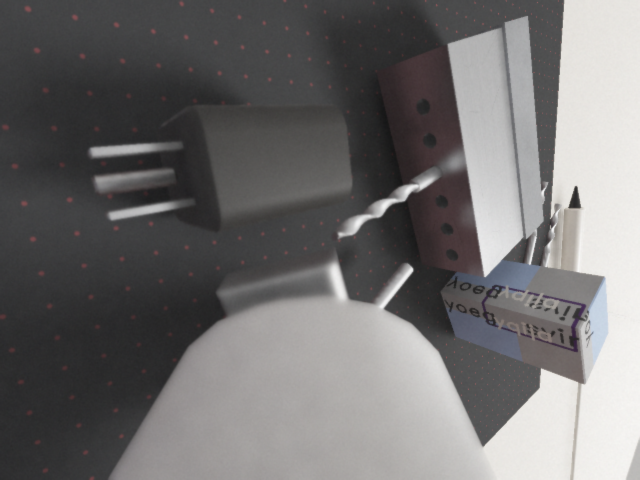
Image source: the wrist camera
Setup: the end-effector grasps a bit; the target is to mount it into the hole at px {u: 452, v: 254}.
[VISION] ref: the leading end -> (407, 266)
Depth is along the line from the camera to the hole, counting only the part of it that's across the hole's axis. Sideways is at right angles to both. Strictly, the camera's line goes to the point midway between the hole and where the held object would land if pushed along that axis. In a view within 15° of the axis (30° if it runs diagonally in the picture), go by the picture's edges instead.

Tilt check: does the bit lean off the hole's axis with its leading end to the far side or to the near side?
Near side
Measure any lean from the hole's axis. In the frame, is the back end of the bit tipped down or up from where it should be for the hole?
down
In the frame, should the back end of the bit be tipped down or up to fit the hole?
up
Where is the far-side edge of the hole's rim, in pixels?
(448, 258)
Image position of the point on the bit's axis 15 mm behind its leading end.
(387, 292)
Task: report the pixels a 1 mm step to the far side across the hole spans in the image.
1.6
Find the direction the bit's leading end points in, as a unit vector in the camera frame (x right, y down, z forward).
[0.65, -0.65, 0.41]
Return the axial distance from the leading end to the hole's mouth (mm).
24.9
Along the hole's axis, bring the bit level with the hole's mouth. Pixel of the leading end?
(441, 239)
